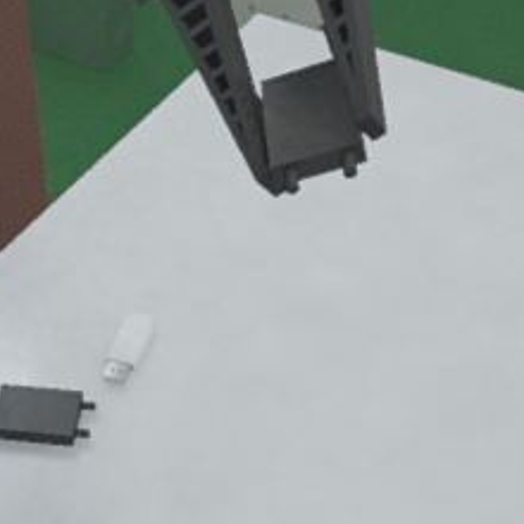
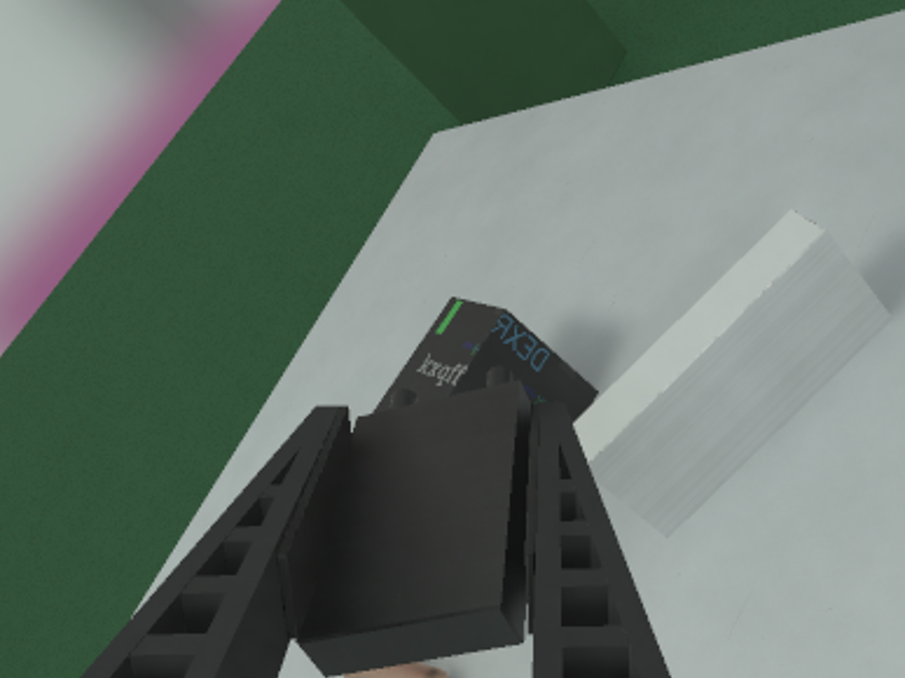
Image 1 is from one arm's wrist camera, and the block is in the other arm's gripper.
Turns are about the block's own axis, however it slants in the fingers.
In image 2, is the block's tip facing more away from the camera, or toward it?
away

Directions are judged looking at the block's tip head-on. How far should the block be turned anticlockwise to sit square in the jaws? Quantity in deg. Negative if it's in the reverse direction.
17.4
